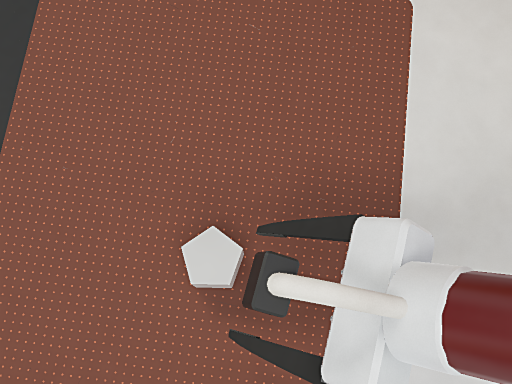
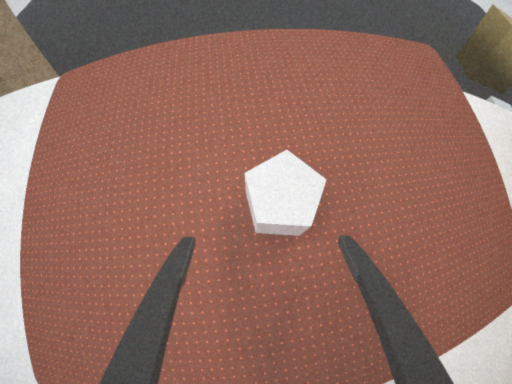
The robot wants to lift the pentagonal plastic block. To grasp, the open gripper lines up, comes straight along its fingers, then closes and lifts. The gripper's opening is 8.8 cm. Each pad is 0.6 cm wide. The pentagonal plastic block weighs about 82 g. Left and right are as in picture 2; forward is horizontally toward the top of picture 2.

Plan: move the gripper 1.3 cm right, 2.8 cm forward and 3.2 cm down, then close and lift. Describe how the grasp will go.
It's held firmly, and lifts cleanly.

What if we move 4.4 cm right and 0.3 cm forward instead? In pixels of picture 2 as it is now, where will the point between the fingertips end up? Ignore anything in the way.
[337, 234]

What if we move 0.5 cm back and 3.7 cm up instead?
[272, 242]

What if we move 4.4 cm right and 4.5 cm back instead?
[341, 310]

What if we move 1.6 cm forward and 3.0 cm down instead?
[265, 224]

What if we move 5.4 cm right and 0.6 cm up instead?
[356, 237]

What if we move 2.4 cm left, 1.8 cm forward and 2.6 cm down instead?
[231, 220]

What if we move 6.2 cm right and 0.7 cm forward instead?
[362, 227]

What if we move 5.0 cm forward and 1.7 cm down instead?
[265, 174]
